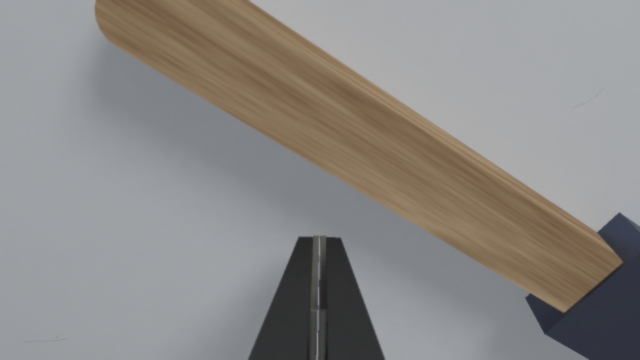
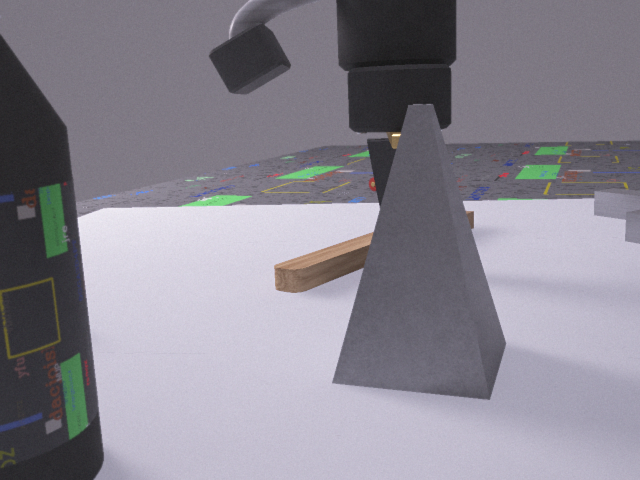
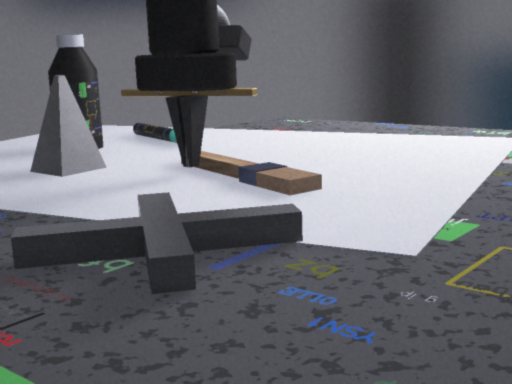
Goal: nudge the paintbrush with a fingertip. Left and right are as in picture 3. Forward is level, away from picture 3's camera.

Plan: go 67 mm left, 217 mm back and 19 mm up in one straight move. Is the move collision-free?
Yes
